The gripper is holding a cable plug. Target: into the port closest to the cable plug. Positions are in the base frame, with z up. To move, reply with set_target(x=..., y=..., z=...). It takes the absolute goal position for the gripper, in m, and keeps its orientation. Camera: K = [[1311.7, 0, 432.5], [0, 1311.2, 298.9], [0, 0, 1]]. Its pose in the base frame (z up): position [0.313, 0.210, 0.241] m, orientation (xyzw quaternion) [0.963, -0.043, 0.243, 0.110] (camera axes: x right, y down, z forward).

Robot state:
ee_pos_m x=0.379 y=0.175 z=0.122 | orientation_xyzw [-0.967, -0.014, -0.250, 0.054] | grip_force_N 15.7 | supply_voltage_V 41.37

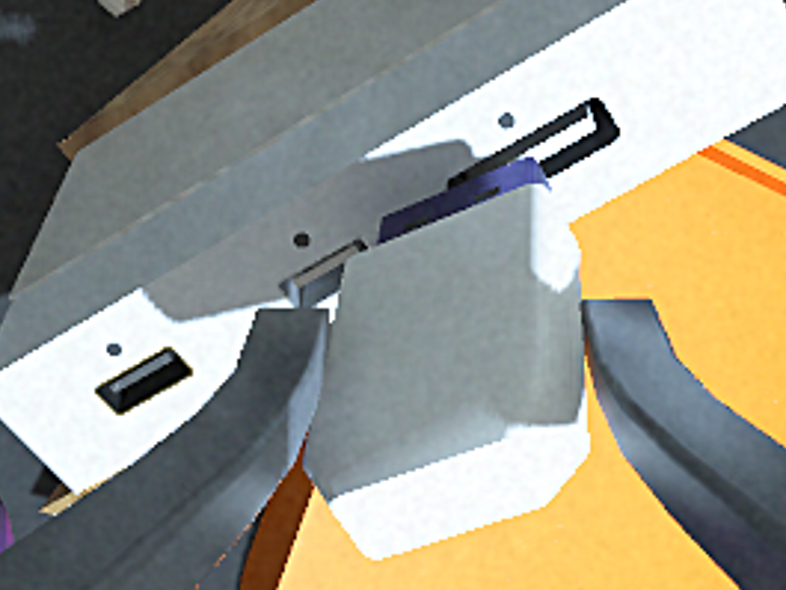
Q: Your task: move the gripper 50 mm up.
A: set_target(x=0.379, y=0.175, z=0.172)
